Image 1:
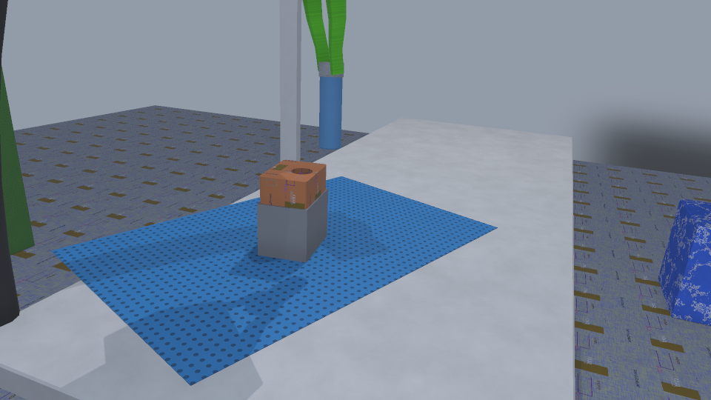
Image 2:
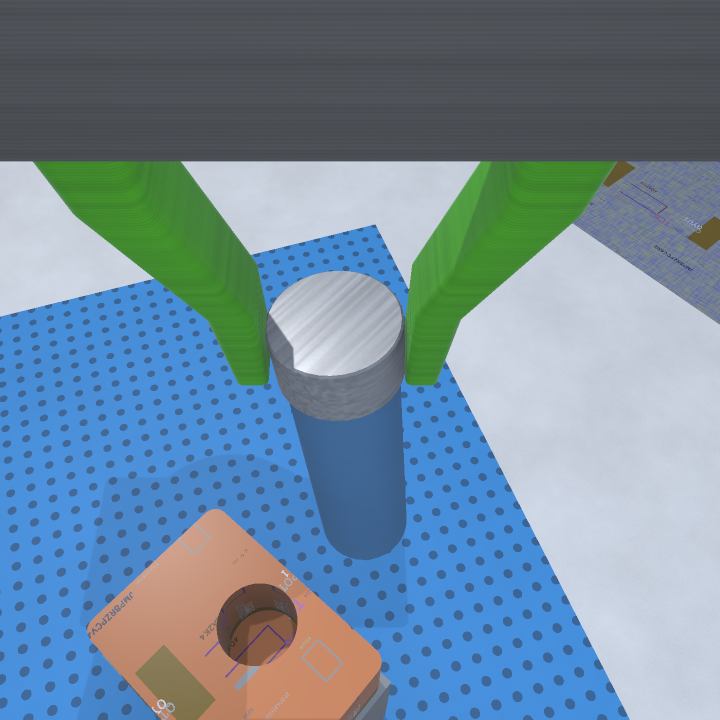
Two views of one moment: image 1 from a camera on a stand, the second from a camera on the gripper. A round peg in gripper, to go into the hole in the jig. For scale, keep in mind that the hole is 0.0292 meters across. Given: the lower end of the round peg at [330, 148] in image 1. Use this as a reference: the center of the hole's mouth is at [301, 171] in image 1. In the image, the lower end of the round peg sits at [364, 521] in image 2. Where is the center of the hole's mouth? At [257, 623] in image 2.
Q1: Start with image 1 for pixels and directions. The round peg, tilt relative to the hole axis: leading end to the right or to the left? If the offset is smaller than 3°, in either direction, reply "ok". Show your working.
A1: Leading end at [330, 148]
50 mm back along its center line: [330, 108]
If it were straight, that would be at [331, 108]
The difference has a component of 0.4 px to the left
At about 0.81 px/mm, that's 0.4 / 0.81 = 0.5 mm
Its top leans asin(0.5 / 50) = 1° that way, so its leading end points to the right
Final answer: ok
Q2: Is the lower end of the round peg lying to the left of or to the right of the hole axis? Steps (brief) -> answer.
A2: Leading end at [330, 148], hole at [301, 171]
Gap along the axis ≈ 39.2 mm
Pushed straight in, it lands at [329, 177]
Its miss has a component of 27.3 px to the right
Scale that way ≈ 0.76 px/mm
Offset = 27.3 / 0.76 = 35.9 mm
Final answer: Right
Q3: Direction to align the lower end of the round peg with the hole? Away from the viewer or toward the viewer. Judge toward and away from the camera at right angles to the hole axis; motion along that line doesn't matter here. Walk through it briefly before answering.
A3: Image 1: leading end at [330, 148], hole at [301, 171]
Image 2: leading end at [364, 521], hole at [257, 623]
Let g be the gap along the axis, d the offset away from image 1's camera, and s the offset to the right in image 1
s ≈ 35.8 mm
In image 1 it looks 29.7 mm out along the axis: 0.96 g + 0.29 d - 0.01 s = 29.7
In image 2 it looks 44.4 mm across the axis (right is positive): -0.66 d + 0.75 s = 44.4
Solving: g = 39.3 mm, d = -26.6 mm
Final answer: Away
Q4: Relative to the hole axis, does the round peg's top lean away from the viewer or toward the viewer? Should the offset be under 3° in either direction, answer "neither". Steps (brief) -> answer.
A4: If it were straight, the round peg would be seen about 76° from end-on
It's seen about 81° from end-on
Its top leans 81 - 76 = 5° away from the viewer, so its leading end points toward the viewer
Final answer: Away
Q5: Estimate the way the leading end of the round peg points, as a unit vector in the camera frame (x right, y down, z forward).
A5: [-0.03, 0.96, 0.26]
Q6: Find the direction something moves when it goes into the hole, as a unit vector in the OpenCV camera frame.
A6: [-0.05, 0.94, 0.34]
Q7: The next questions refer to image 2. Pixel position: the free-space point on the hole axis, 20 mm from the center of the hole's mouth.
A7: [250, 606]
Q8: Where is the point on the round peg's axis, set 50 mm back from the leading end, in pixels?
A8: [353, 447]
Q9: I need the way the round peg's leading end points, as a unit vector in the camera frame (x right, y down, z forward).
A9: [0.08, 0.59, 0.80]
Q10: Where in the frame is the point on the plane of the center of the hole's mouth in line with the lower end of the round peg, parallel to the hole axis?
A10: [363, 563]
